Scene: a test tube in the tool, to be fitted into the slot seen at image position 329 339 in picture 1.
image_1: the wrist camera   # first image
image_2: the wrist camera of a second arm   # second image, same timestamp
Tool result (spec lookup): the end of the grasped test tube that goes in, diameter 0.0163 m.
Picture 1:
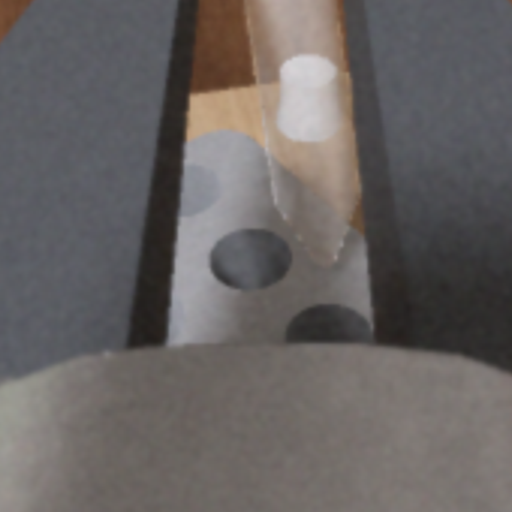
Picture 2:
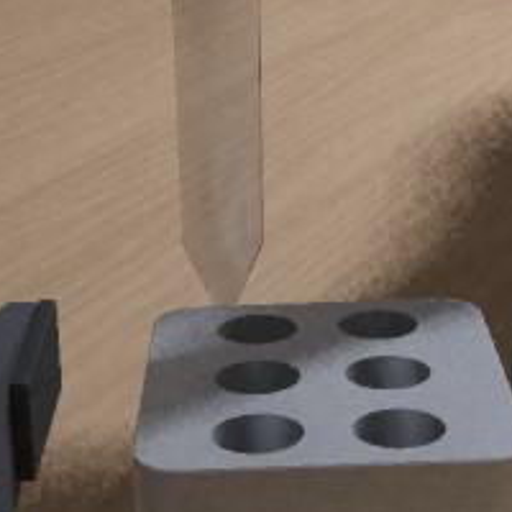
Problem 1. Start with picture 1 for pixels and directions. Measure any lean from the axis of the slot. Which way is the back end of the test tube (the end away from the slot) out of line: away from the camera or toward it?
Away from the camera
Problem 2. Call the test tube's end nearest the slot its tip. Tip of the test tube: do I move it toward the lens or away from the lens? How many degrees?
Away from the lens, 5°
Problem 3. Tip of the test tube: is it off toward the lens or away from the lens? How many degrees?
Toward the lens, 5°
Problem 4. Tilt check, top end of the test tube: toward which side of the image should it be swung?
Right
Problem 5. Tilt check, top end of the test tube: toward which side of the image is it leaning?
Left
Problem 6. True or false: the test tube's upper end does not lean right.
true
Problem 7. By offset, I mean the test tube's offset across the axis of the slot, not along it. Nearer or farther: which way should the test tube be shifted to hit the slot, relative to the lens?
Nearer
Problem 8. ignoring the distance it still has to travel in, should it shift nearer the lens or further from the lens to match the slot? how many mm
nearer the lens, 11 mm
